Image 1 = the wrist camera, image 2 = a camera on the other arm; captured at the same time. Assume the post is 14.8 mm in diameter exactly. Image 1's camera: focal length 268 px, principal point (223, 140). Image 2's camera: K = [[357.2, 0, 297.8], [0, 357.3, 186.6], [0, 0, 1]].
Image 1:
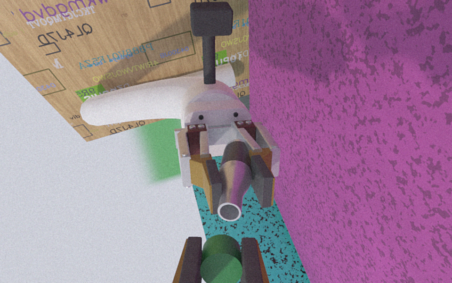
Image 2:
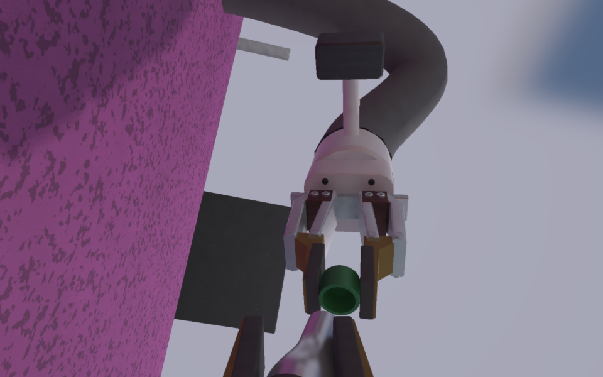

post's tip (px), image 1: (229, 212)
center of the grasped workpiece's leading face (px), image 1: (221, 250)
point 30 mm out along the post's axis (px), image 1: (223, 251)
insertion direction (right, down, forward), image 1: [0.12, -0.43, 0.89]
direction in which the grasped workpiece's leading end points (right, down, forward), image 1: [0.00, -0.29, 0.96]
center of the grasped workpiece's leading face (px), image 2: (338, 300)
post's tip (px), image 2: (324, 325)
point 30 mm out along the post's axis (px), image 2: (337, 288)
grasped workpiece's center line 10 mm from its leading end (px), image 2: (340, 286)
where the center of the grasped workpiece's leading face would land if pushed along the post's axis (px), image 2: (327, 333)
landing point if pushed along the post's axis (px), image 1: (226, 217)
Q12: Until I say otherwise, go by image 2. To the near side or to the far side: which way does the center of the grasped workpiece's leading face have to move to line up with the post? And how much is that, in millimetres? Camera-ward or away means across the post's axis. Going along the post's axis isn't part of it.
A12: near side, 3.6 mm
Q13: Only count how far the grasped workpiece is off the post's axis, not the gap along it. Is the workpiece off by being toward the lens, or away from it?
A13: Away from the lens, 3.6 mm.
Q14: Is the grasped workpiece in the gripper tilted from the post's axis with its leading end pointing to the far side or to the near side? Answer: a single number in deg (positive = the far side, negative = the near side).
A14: +7
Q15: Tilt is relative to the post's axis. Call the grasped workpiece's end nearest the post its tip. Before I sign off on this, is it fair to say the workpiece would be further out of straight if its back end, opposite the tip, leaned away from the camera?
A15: No
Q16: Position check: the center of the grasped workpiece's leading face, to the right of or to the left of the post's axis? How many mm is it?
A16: right, 2.5 mm
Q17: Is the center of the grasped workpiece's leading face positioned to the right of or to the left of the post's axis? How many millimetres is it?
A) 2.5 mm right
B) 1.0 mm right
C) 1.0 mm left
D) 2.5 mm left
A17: A
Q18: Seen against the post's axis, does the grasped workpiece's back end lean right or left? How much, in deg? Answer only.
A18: left, 9 degrees
